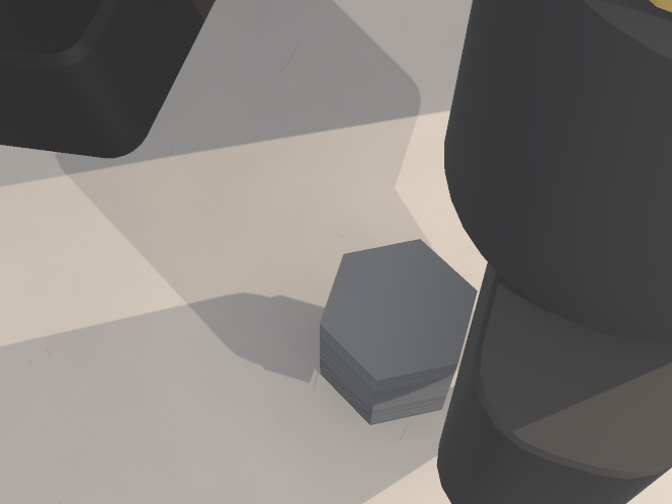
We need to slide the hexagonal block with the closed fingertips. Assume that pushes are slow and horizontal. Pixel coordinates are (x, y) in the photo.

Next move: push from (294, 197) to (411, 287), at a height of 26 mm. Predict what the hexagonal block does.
It slides, and turns clockwise by about 25° (seen from above).

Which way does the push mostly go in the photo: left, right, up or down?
right
